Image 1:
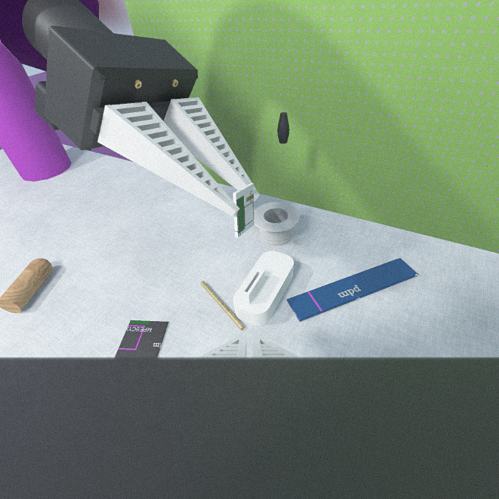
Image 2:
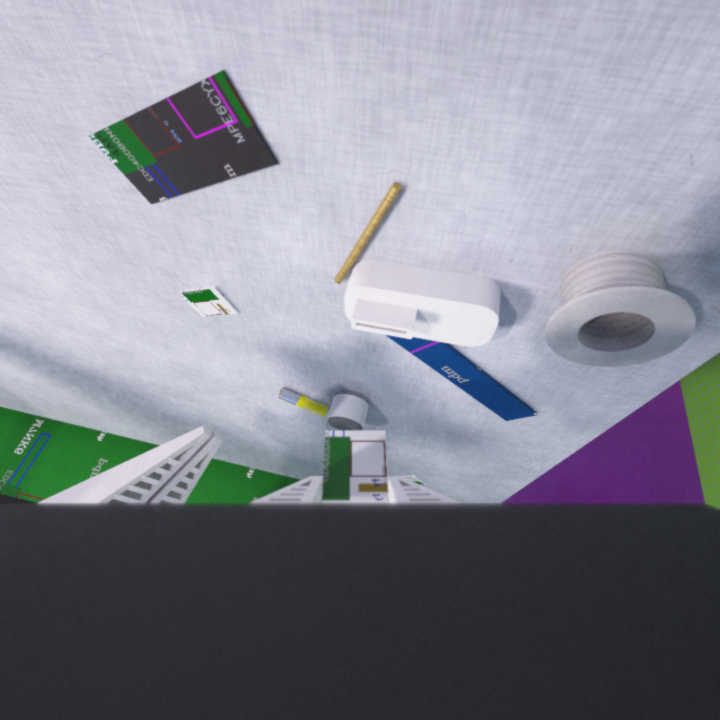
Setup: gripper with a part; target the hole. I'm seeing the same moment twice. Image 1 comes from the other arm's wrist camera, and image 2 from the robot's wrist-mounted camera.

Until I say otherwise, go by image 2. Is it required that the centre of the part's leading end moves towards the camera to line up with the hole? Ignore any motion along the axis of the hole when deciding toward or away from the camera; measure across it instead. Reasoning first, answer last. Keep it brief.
Image 2: leading end at (355, 431), hole at (381, 329)
Image 1: leading end at (245, 230), hole at (252, 281)
Let g be the gap along the axis, d the offset away from image 2's camera, and s the offset to the right in image 2
s ≈ -0.3 mm
In image 2 it looks 42.2 mm out along the axis: 0.81 g + 0.58 d = 42.2
In image 1 it looks 36.3 mm out along the axis: 0.65 g - 0.46 d + 0.6 s = 36.3
Solving: g = 54.1 mm, d = -2.8 mm
So: No
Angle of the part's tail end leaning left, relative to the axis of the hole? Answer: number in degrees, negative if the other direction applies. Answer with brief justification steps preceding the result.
Leading end at (355, 431)
20 mm back along its center line: (355, 480)
If it were straight, that would be at (343, 480)
The difference has a component of 11.8 px right
At about 2.67 px/mm, that's 11.8 / 2.67 = 4.4 mm
Its tail end leans asin(4.4 / 20) = 13° that way, so its leading end points left
So: -13
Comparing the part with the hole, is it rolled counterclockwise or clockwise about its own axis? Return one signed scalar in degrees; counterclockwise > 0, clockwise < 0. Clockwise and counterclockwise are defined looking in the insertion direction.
-1
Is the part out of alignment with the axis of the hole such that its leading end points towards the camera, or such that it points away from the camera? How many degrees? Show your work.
If it were straight, the part would be seen about 69° from end-on
It's seen about 64° from end-on
Its tail end leans 69 - 64 = 5° towards the camera, so its leading end points away from the camera
So: Away, 5°
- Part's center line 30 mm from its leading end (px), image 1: (243, 190)
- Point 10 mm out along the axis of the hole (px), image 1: (252, 273)
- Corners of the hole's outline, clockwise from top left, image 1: (257, 270), (260, 271), (247, 291), (244, 290)
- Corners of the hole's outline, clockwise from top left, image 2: (356, 323), (407, 332), (406, 335), (356, 326)
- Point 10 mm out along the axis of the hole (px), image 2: (377, 346)
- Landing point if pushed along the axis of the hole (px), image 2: (381, 325)
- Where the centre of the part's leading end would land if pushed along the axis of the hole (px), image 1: (249, 279)
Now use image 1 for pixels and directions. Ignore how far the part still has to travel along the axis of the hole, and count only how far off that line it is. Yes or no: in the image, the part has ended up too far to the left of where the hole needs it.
Yes
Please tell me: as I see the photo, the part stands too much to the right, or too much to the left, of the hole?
Too much to the left
